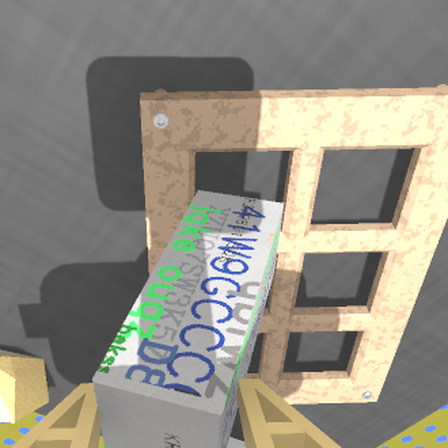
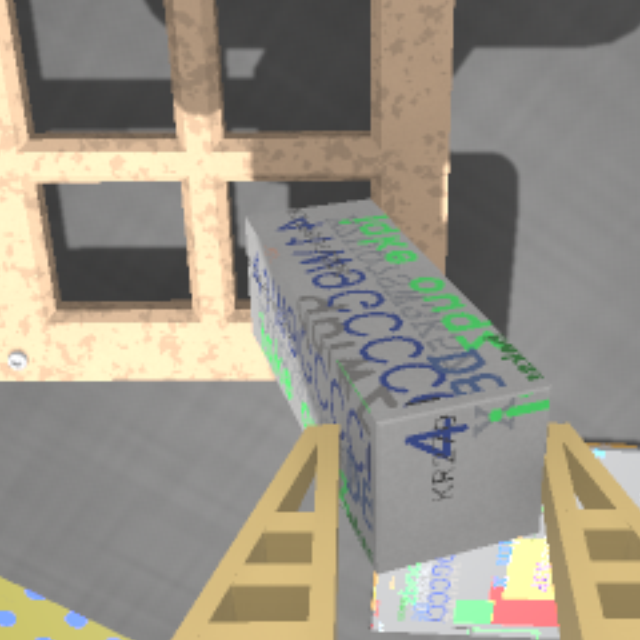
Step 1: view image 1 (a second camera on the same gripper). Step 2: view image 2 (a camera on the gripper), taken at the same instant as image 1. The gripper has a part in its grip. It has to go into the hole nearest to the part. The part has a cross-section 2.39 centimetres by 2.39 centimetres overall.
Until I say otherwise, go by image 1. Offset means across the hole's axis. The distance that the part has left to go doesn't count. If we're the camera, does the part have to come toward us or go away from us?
toward us

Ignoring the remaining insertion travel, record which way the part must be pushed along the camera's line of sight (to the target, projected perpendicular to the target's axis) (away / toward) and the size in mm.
Toward, 2.4 mm

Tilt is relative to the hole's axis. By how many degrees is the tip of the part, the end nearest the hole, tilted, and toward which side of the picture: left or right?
19° to the right

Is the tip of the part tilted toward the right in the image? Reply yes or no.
yes

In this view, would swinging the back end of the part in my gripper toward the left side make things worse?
Yes

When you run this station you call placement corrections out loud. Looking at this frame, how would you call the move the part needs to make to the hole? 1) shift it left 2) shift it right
2
